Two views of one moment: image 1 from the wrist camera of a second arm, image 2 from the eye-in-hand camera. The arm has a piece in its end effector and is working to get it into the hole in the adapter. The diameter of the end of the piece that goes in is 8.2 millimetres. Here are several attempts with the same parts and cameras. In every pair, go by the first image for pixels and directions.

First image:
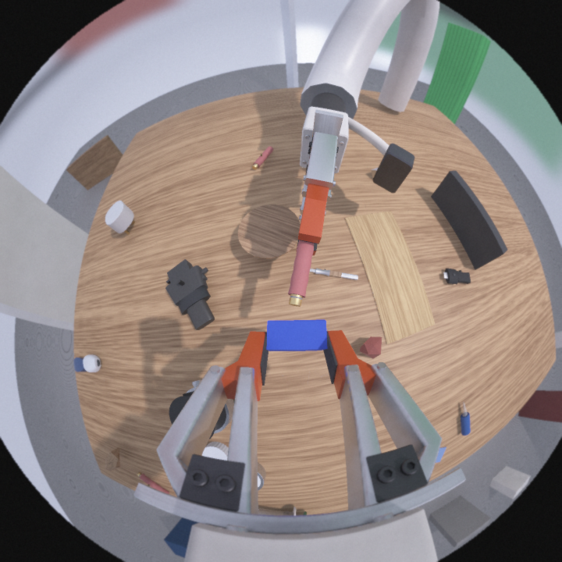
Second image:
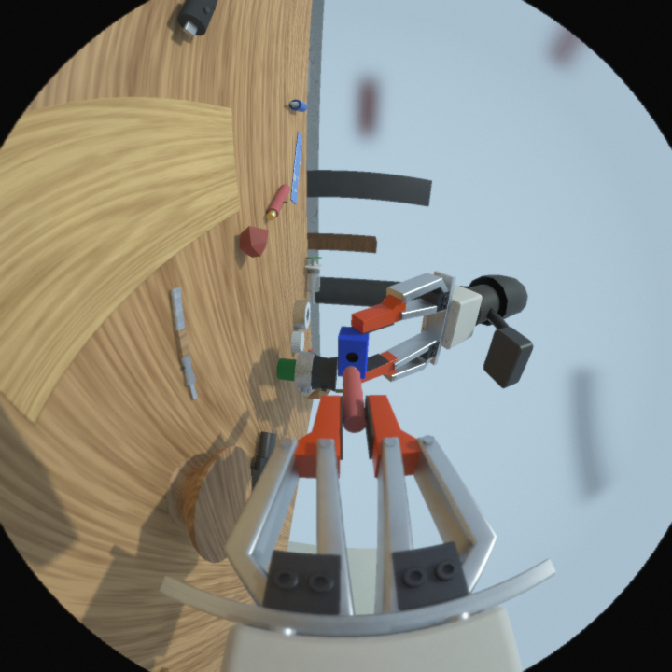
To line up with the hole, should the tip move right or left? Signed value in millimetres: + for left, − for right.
-3
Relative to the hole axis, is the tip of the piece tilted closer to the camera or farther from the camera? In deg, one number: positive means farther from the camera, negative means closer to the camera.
8
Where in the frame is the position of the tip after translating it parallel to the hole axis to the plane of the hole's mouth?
[295, 322]

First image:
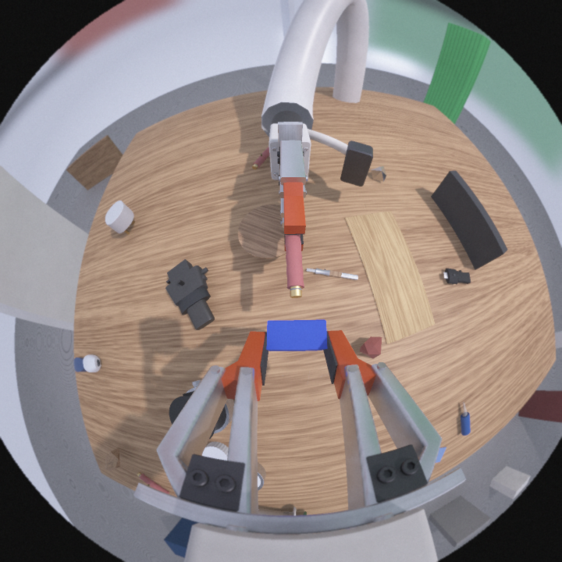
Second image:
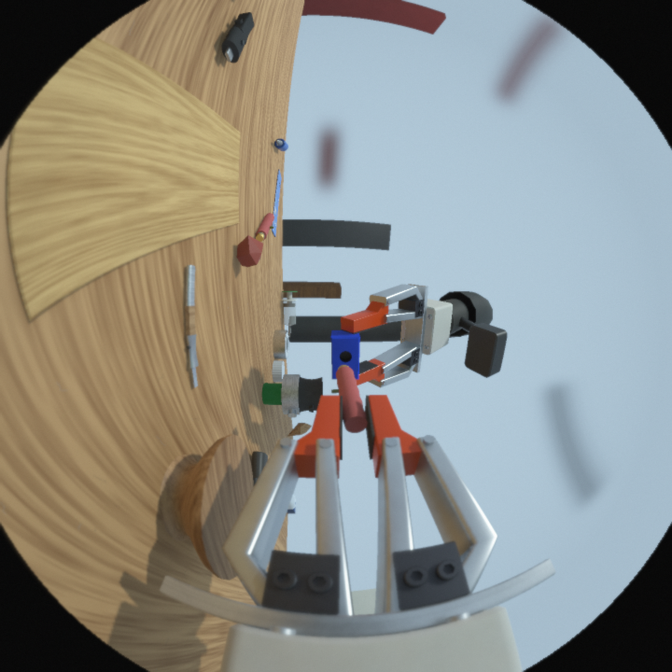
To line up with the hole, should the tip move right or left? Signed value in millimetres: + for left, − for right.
-2
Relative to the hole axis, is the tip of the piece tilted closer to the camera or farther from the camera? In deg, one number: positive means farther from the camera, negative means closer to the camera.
6
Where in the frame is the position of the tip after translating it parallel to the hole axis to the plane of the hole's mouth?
[296, 323]
